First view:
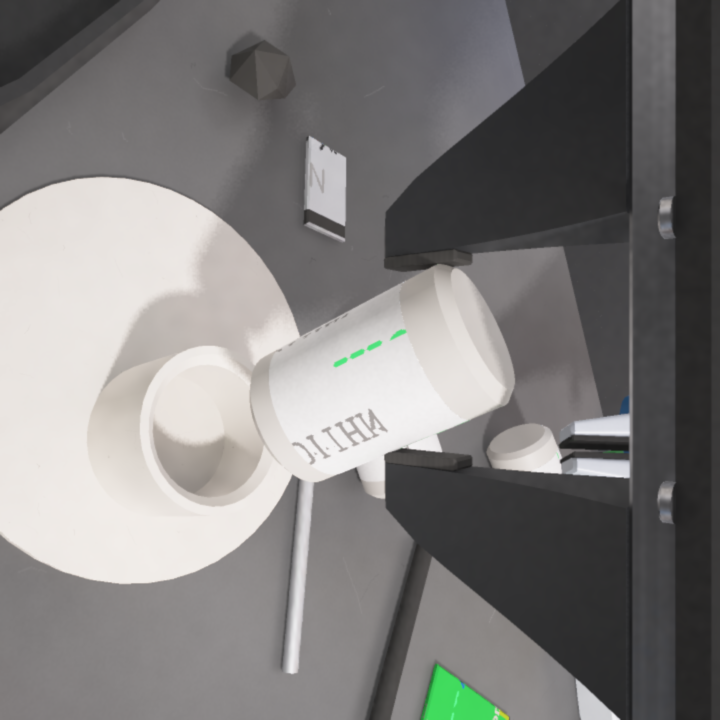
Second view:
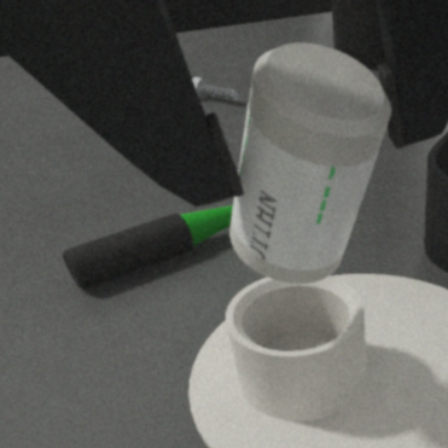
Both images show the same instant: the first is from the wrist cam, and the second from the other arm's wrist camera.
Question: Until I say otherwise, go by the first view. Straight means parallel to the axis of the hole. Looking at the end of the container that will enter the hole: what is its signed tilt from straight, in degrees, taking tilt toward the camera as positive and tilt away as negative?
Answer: 15.8°
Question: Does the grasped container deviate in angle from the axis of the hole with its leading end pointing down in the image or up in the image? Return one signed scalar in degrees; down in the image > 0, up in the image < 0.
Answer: 13.6
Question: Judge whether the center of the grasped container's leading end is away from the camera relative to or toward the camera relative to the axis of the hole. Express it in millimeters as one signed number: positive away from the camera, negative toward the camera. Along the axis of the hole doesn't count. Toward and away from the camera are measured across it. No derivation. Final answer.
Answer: 2.2
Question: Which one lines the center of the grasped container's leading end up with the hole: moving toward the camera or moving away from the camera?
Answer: toward
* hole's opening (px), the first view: (218, 428)
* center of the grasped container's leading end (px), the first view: (288, 420)
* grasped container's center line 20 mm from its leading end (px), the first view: (372, 380)
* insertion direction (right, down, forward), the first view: [-0.73, 0.17, 0.66]
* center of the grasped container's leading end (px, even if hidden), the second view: (286, 247)
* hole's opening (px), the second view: (295, 311)
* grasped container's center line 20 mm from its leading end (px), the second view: (302, 180)
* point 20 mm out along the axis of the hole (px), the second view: (286, 244)
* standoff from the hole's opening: 20.5 mm
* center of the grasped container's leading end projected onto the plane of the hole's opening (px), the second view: (295, 316)
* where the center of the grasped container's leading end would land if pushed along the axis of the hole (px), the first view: (226, 430)
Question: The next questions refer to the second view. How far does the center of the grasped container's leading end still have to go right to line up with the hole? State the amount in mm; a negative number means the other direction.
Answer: 0.3
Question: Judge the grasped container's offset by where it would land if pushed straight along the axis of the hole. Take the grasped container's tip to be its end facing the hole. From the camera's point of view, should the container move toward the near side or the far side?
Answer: Toward the far side.
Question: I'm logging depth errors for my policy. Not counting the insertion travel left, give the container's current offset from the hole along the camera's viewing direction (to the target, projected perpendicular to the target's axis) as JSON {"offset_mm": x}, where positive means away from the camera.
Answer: {"offset_mm": -2.2}
